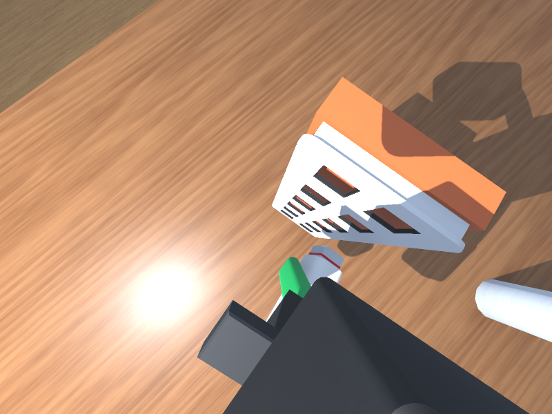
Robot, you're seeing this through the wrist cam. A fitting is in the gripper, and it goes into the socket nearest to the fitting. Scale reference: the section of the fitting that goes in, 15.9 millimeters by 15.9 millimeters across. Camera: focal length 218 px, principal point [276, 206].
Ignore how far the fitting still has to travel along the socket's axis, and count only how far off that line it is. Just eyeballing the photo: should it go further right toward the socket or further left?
It should go further left.
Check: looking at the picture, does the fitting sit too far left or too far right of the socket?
Too far right
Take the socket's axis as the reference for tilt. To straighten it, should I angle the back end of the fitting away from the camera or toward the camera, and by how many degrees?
Away from the camera, 11 degrees
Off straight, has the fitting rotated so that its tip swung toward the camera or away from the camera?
Away from the camera
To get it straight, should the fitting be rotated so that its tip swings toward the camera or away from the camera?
Toward the camera
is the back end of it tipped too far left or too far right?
right
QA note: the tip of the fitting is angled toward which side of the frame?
Left
